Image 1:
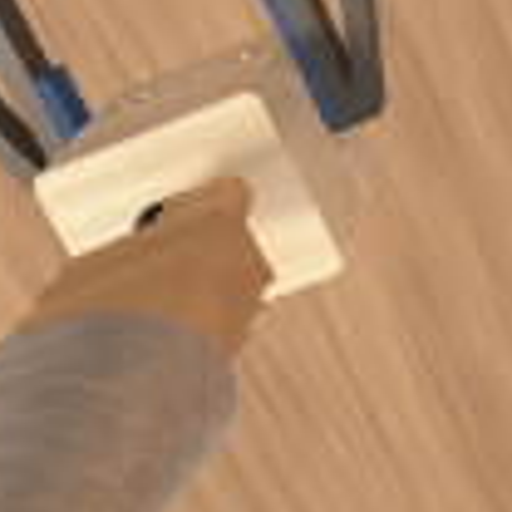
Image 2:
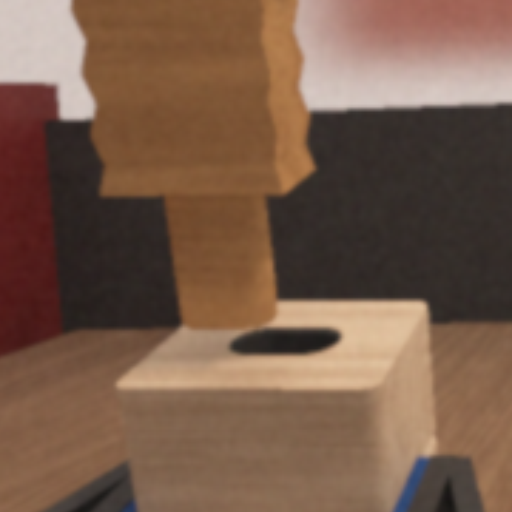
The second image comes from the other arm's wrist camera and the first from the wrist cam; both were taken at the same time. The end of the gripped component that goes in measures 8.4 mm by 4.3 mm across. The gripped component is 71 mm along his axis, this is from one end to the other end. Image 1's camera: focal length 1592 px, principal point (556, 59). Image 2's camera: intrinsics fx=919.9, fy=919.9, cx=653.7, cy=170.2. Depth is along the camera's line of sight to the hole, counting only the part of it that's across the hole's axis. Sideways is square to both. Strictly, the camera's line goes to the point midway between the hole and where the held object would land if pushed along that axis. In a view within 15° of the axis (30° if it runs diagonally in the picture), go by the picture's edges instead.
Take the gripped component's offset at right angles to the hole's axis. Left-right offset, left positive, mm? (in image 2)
5 mm
